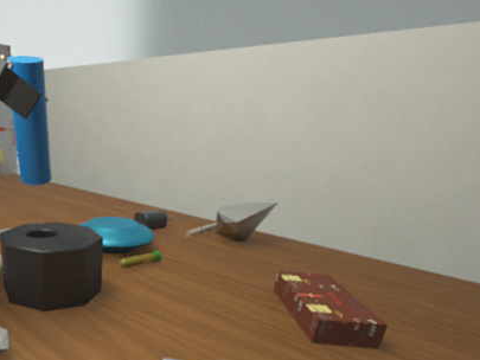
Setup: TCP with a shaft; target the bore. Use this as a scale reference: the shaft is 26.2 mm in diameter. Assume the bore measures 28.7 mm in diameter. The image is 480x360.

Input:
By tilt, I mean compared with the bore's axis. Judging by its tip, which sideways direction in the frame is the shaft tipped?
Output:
Right

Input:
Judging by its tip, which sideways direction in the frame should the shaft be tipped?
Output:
Left

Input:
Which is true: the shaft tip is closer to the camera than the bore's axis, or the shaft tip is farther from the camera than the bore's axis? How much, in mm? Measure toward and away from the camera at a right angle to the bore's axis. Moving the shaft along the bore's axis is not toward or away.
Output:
Can't tell exactly from this view: probably between 14.0 mm closer and 3.0 mm farther. I'd look again from closer, or from another side.

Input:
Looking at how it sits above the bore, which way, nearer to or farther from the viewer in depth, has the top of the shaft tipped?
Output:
Toward the viewer

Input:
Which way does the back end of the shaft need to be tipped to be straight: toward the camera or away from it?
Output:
The back end needs to be tipped away from the camera.
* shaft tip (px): [35, 178]
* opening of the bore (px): [41, 233]
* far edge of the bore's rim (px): [41, 228]
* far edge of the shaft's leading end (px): [35, 172]
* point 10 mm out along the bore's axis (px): [41, 222]
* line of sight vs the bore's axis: 74°
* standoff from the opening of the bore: 49.6 mm
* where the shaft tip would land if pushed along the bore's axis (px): [38, 234]
